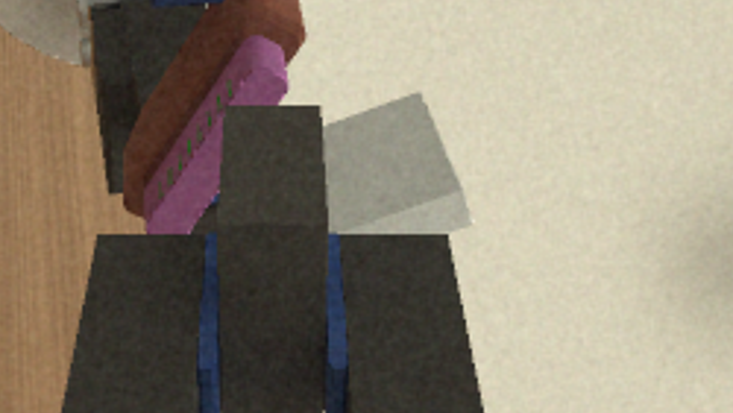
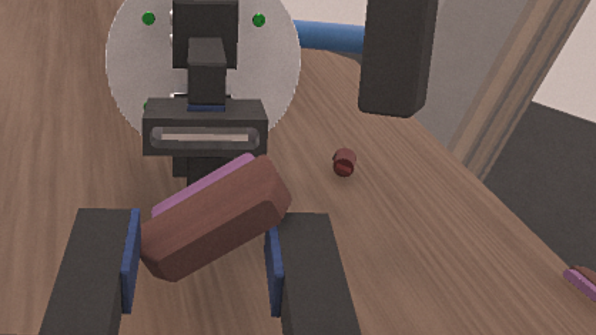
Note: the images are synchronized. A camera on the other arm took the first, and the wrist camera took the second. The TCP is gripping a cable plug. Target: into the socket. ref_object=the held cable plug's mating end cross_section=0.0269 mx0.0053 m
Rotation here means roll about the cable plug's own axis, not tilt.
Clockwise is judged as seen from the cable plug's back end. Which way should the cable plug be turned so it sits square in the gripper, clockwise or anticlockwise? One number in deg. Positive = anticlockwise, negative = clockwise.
-31.3
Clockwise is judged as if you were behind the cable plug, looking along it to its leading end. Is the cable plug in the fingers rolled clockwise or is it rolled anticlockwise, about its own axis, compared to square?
Anticlockwise
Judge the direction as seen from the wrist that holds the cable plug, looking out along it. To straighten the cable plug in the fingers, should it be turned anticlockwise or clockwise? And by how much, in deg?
Clockwise, 31.3°
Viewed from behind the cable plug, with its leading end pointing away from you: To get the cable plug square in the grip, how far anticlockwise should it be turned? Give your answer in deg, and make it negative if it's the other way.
-31.3
